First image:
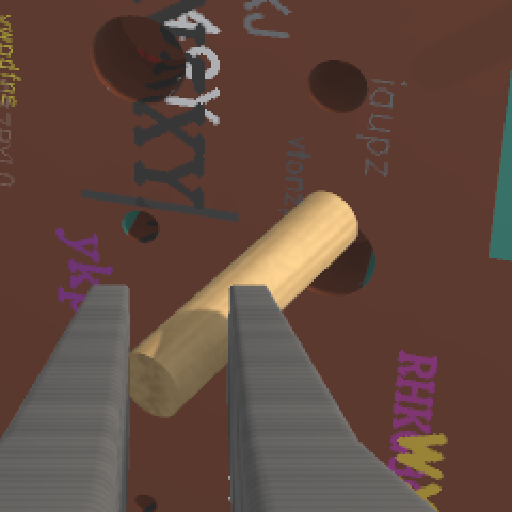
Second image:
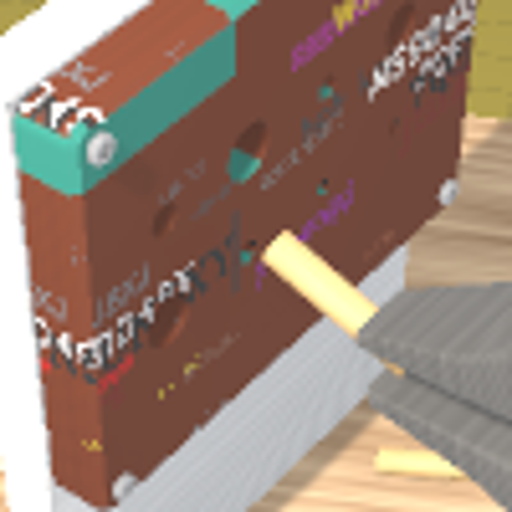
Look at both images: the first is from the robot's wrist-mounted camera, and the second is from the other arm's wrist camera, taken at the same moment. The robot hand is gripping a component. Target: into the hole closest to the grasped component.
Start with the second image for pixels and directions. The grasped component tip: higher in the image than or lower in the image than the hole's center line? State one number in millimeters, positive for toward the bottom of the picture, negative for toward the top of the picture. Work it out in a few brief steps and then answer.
Tip at [275, 246], hole at [164, 220]
Gap along the axis ≈ 20.3 mm
Pushed straight in, it lands at [176, 196]
Its miss has a component of 27.3 px toward the top of the picture
Scale that way ≈ 6.2 px/mm
Offset = 27.3 / 6.2 = 4.4 mm
Answer: -4.4

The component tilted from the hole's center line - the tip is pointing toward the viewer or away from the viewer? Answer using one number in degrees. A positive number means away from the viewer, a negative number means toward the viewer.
-16

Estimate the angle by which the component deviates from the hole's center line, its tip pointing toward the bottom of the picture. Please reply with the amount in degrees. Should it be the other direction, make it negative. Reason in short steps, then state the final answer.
Tip at [275, 246]
10 mm back along its center line: [322, 286]
If it were straight, that would be at [326, 271]
The difference has a component of 14.4 px toward the bottom of the picture
At about 6.47 px/mm, that's 14.4 / 6.47 = 2.2 mm
Its tail end leans asin(2.2 / 10) = 13° that way, so its tip points toward the top of the picture
Answer: -13
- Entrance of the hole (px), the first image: [337, 86]
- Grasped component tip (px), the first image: [329, 219]
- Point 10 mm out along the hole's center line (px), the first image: [319, 133]
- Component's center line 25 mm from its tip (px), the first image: [176, 360]
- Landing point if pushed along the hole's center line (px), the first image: [364, 116]

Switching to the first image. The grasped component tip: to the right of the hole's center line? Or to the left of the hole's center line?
Right

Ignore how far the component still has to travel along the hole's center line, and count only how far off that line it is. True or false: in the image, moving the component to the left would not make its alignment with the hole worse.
True
